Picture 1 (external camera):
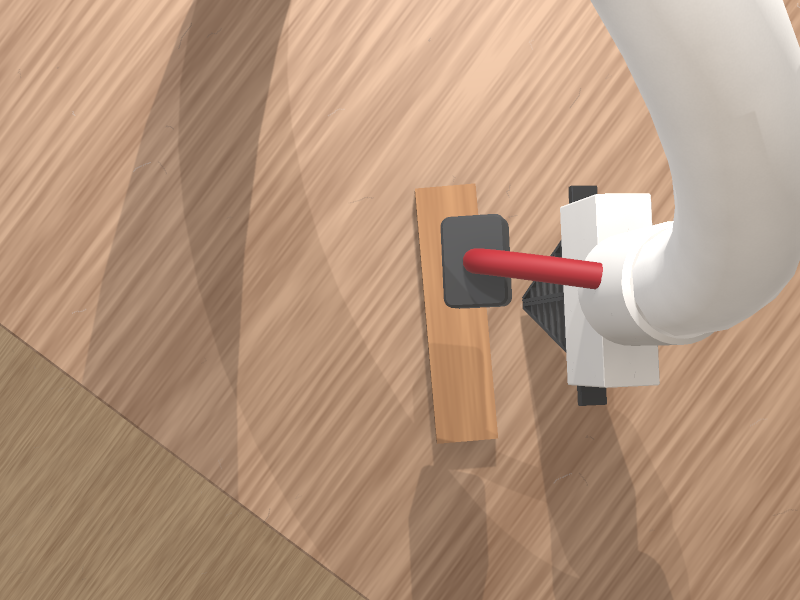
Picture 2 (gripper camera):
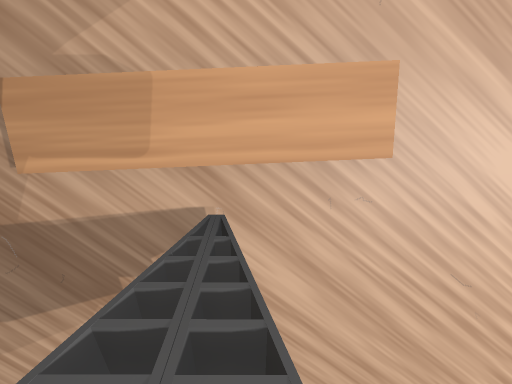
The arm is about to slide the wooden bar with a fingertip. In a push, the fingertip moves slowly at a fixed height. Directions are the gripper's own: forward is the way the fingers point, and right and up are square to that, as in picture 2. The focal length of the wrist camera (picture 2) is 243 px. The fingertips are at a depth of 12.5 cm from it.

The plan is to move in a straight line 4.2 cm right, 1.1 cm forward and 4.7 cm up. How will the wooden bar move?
It slides, and turns counterclockwise by about 15° (seen from above).
